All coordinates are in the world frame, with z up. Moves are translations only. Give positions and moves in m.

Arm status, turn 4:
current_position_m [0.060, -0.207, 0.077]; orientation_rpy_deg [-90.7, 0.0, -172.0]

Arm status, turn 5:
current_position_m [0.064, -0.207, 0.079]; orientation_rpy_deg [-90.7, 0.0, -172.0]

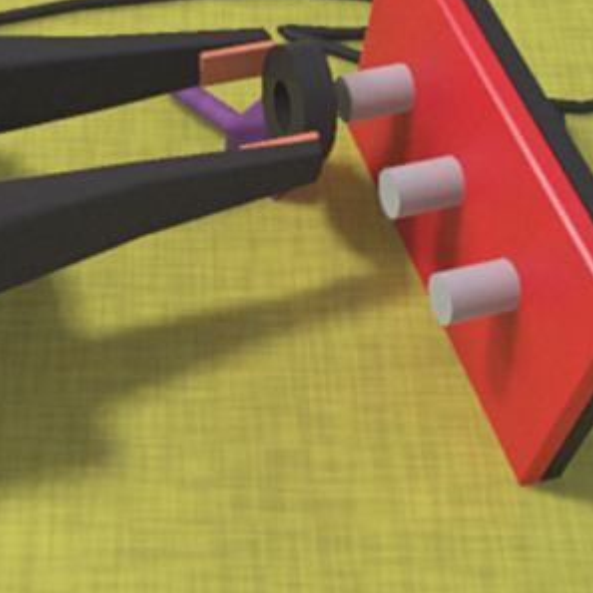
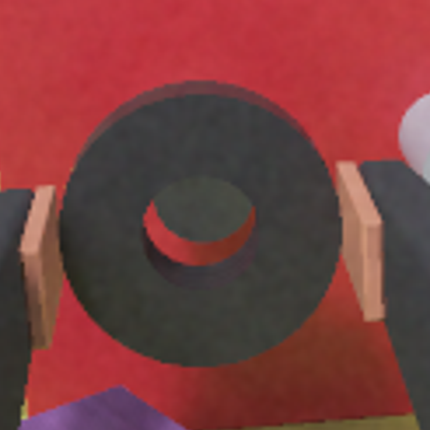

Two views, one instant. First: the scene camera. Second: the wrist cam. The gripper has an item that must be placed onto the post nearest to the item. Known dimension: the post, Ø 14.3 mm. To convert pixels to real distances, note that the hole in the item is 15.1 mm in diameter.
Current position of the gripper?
[0.064, -0.207, 0.079]
